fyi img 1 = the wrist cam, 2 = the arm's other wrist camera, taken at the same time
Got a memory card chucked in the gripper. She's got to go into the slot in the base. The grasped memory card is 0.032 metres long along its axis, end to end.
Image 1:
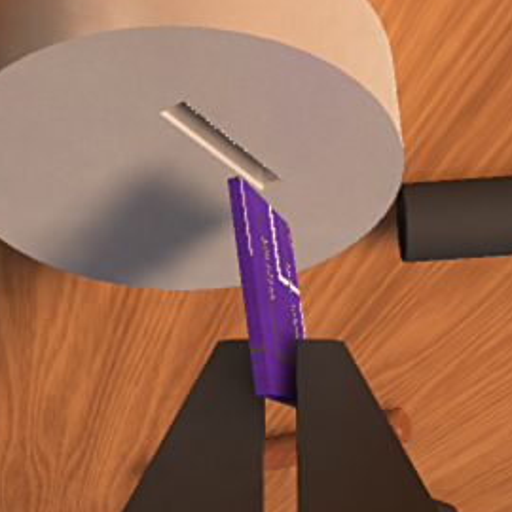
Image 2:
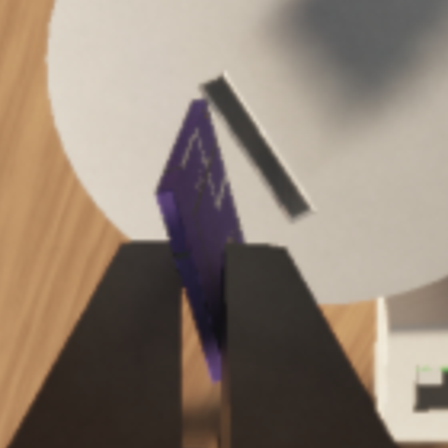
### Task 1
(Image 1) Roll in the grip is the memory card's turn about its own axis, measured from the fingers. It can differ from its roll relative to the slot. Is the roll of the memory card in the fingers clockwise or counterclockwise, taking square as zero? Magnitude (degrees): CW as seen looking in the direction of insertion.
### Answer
18° counterclockwise

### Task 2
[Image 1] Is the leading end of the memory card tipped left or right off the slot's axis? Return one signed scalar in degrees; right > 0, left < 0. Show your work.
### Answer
Leading end at x=260, y=203
30 mm back along its center line: x=286, y=390
If it were straight, that would be at x=270, y=381
The difference has a component of 17.1 px right
At about 6.73 px/mm, that's 17.1 / 6.73 = 2.5 mm
Its tail end leans asin(2.5 / 30) = 5° that way, so its leading end points left
Answer: -5

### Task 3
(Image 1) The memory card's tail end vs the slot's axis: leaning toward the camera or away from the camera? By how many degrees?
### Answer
11° away

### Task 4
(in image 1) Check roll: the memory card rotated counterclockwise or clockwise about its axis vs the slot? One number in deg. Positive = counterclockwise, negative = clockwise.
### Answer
-16

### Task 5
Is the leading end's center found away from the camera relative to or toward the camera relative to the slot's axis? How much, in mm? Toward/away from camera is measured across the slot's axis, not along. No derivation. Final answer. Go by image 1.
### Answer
0.6 mm away
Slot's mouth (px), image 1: x=226, y=149
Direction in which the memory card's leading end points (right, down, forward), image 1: [-0.13, -0.98, 0.15]
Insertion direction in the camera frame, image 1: [-0.05, -0.94, 0.34]
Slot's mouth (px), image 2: x=259, y=151
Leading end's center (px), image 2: x=221, y=182
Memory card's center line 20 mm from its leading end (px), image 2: x=205, y=245
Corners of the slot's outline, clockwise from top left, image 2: x=201, y=87, x=223, y=76, x=312, y=211, x=291, y=220
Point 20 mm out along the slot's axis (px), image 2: x=258, y=234
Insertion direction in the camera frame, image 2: [0.04, -0.64, 0.77]
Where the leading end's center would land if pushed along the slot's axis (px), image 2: x=223, y=145
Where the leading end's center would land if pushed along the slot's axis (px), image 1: x=257, y=151
